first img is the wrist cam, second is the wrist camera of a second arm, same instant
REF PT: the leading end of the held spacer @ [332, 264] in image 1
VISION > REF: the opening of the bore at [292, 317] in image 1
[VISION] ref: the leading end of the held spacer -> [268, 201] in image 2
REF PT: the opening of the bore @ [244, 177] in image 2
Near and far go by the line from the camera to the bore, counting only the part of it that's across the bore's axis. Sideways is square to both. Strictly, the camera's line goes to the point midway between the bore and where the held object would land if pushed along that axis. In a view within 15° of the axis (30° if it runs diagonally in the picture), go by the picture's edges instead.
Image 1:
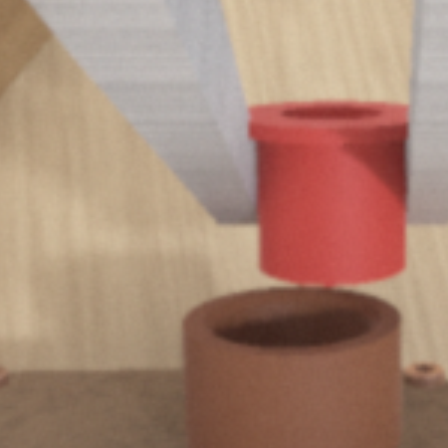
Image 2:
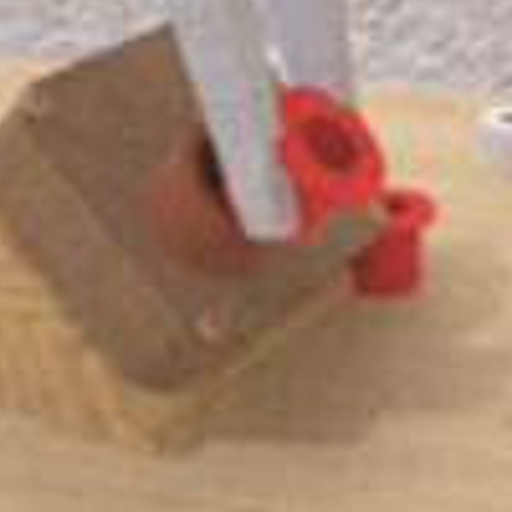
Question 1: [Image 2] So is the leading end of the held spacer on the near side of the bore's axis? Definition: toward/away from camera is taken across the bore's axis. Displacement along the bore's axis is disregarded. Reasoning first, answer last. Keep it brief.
Image 2: leading end at [268, 201], bore at [244, 177]
Image 1: leading end at [332, 264], bore at [292, 317]
Let g be the gap along the axis, d the offset away from image 2's camera, and s the offset downward in image 2
s ≈ 6.7 mm
In image 2 it looks -0.1 mm out along the axis: 0.77 g + 0.64 d - 0.01 s = -0.1
In image 1 it looks 5.6 mm across the axis (right is positive): -1.0 d - 0.07 s = 5.6
Solving: g = 5.0 mm, d = -6.1 mm
So: Yes
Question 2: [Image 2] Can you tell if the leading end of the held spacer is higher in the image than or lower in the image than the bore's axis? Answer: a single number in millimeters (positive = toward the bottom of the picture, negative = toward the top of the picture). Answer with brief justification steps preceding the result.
Leading end at [268, 201], bore at [244, 177]
Gap along the axis ≈ 5.0 mm
Pushed straight in, it lands at [254, 214]
Its miss has a component of 33.2 px toward the bottom of the picture
Scale that way ≈ 4.95 px/mm
Offset = 33.2 / 4.95 = 6.7 mm
So: 6.7
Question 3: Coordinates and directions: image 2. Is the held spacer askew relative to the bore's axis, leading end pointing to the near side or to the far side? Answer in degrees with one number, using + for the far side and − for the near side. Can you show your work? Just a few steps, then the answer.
If it were straight, the held spacer would be seen about 50° from end-on
It's seen about 50° from end-on
Its back end leans 50 - 50 = 0°
So: 0
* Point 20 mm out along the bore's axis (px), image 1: [289, 166]
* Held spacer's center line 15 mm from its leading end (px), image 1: [331, 156]
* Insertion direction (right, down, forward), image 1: [0.00, 0.98, 0.20]
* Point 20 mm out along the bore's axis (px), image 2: [301, 121]
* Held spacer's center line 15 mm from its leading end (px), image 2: [311, 159]
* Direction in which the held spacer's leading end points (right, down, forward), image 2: [-0.58, 0.44, 0.68]
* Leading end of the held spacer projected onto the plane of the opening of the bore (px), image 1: [333, 299]
